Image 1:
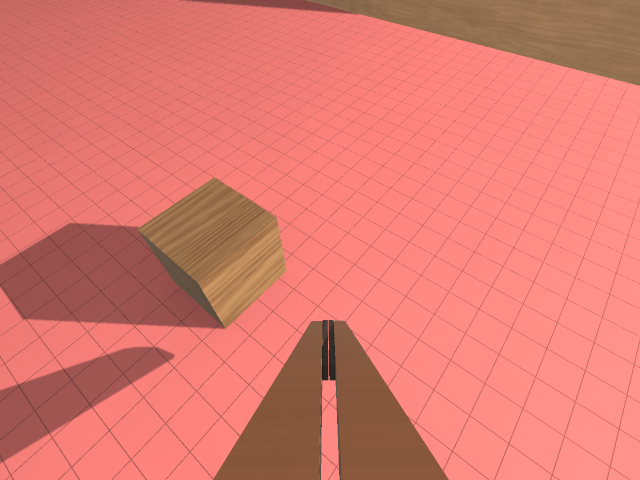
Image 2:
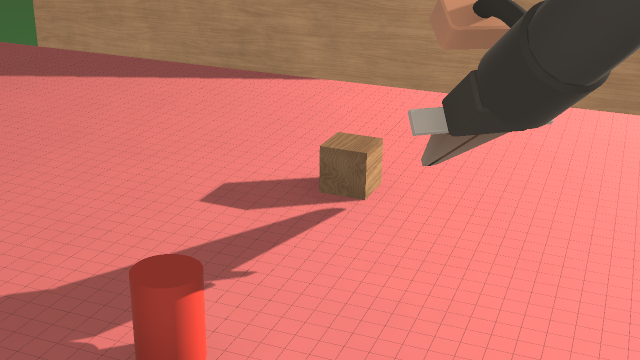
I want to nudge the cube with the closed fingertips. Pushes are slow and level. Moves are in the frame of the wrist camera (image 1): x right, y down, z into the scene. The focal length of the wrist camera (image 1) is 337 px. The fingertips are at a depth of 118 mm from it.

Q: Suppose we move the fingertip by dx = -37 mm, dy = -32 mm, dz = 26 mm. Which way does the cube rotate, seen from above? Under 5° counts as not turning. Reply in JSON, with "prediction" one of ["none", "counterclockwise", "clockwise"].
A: {"prediction": "counterclockwise"}

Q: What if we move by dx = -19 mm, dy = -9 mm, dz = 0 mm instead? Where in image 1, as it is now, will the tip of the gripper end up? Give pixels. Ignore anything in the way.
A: (274, 302)

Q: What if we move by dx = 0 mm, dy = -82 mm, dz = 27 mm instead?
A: (326, 119)

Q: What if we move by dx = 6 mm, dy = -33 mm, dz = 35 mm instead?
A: (339, 234)
